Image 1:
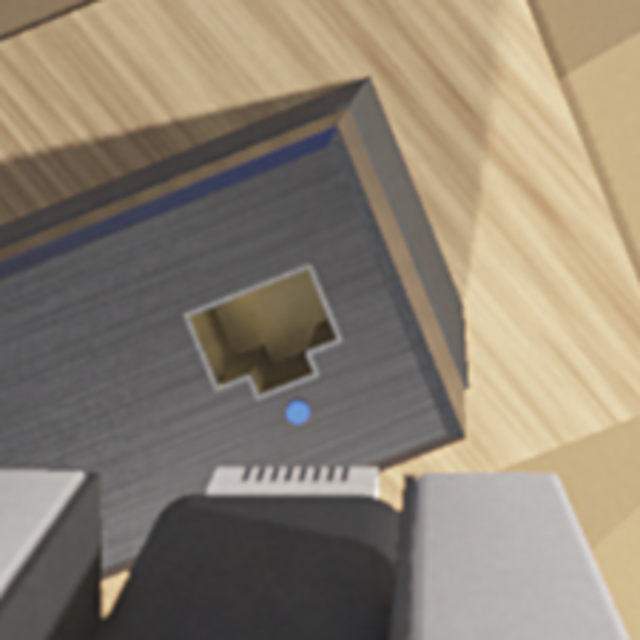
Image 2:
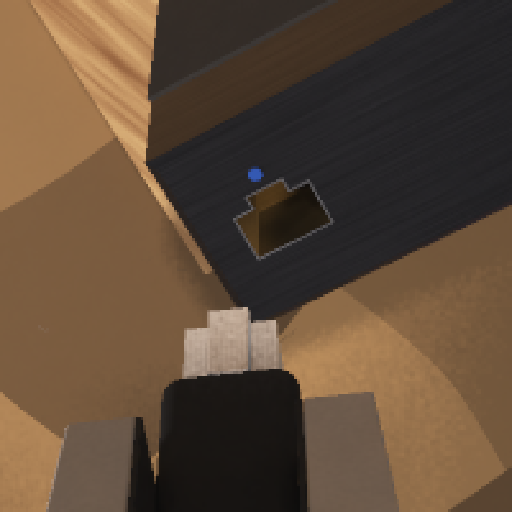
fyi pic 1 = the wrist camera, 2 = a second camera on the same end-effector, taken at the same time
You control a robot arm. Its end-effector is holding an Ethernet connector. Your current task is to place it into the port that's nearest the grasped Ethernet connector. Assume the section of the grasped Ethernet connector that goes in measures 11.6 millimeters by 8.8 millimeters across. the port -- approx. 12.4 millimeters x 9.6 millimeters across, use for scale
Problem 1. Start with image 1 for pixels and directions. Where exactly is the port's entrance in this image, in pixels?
(263, 327)

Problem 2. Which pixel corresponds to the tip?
(298, 512)

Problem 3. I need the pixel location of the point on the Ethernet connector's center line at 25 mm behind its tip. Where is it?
(267, 630)

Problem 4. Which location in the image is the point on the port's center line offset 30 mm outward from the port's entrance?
(227, 398)

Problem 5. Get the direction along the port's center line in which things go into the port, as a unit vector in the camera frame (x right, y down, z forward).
[0.04, -0.09, 1.00]

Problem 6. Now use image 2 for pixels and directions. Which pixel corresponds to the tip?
(234, 345)

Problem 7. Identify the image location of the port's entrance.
(283, 220)

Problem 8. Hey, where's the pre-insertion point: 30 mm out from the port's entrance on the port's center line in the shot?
(287, 322)

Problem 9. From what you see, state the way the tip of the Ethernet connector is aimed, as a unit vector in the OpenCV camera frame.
[0.00, -0.61, 0.79]

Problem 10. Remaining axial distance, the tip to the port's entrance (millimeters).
43 mm

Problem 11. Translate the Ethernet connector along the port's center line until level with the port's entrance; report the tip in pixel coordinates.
(235, 193)

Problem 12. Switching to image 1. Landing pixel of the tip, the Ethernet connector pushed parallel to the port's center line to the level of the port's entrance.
(332, 383)

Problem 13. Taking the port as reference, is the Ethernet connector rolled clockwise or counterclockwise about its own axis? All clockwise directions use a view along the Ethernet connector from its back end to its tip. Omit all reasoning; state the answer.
clockwise

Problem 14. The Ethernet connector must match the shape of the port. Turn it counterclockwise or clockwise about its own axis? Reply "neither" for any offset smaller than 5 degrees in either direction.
counterclockwise

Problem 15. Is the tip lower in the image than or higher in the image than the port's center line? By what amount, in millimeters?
lower, 5 mm

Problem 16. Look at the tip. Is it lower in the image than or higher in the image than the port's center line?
lower

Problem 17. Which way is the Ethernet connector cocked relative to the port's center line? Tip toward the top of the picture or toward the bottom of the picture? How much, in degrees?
0 degrees

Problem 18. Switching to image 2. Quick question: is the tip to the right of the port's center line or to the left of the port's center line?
left

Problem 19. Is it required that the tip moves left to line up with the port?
no

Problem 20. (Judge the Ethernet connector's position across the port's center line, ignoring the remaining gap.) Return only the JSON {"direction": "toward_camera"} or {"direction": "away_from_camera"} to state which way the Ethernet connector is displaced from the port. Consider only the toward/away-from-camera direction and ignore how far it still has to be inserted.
{"direction": "toward_camera"}

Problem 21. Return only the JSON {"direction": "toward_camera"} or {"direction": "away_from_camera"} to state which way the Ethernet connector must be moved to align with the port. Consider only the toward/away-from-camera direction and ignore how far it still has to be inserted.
{"direction": "away_from_camera"}
